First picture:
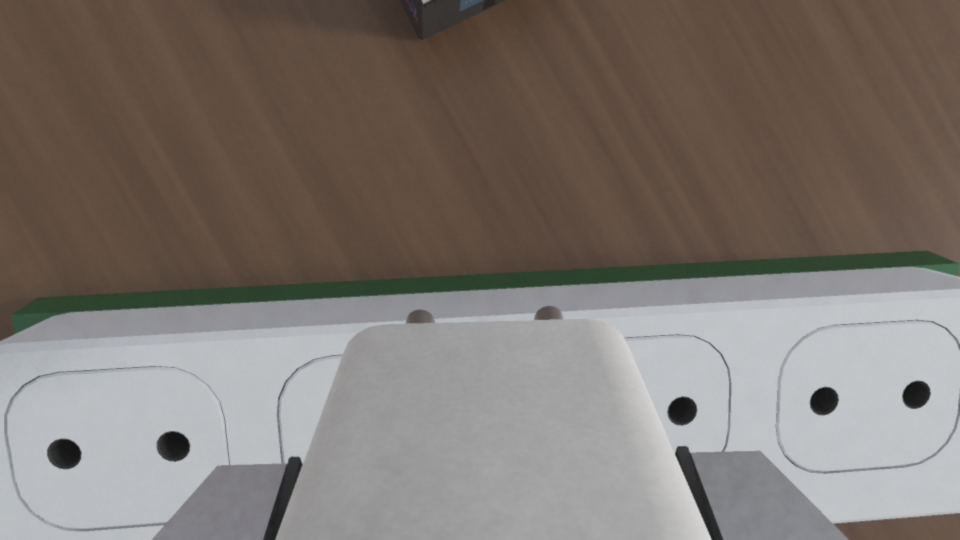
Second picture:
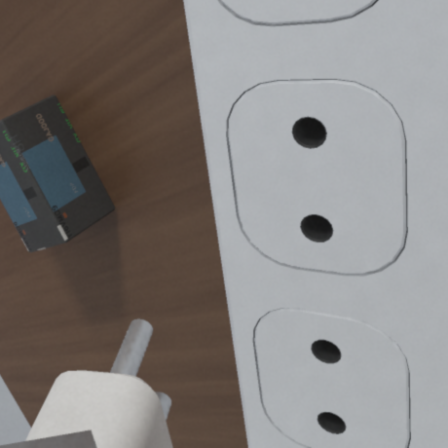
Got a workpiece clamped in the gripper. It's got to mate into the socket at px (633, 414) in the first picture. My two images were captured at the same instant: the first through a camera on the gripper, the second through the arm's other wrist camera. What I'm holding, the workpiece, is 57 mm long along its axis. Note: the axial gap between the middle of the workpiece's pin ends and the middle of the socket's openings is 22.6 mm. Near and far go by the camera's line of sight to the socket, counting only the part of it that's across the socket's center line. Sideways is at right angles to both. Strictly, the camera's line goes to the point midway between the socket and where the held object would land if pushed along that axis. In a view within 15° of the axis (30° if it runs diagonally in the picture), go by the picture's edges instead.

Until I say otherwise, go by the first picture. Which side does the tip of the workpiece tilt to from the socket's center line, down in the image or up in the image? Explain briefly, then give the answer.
Tip at [484, 319]
30 mm back along its center line: [487, 440]
If it were straight, that would be at [510, 389]
The difference has a component of 52.5 px down in the image
At about 8.77 px/mm, that's 52.5 / 8.77 = 6.0 mm
Its tail end leans asin(6.0 / 30) = 12° that way, so its tip points up in the image
=> up
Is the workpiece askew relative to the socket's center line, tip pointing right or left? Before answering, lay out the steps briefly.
Tip at [484, 319]
30 mm back along its center line: [487, 440]
If it were straight, that would be at [510, 389]
The difference has a component of 21.3 px left
At about 9.23 px/mm, that's 21.3 / 9.23 = 2.3 mm
Its tail end leans asin(2.3 / 30) = 4° that way, so its tip points right
=> right
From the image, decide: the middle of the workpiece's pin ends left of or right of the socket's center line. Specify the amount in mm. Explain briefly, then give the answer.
Tip at [484, 319], socket at [633, 414]
Gap along the axis ≈ 22.6 mm
Pushed straight in, it lands at [473, 288]
Its miss has a component of 163.4 px left
Scale that way ≈ 5.31 px/mm
Offset = 163.4 / 5.31 = 30.8 mm
=> 30.8 mm left
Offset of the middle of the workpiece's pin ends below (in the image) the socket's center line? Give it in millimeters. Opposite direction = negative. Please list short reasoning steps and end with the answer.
Tip at [484, 319], socket at [633, 414]
Gap along the axis ≈ 22.6 mm
Pushed straight in, it lands at [473, 288]
Its miss has a component of 130.4 px up in the image
Scale that way ≈ 5.18 px/mm
Offset = 130.4 / 5.18 = 25.2 mm
=> -25.2
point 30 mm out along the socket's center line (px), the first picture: [694, 491]
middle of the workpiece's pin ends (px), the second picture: [152, 363]
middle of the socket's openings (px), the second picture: [313, 182]
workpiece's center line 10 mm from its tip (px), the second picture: [137, 403]
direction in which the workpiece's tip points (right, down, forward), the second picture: [0.34, -0.52, 0.78]
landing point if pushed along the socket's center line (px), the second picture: [199, 297]
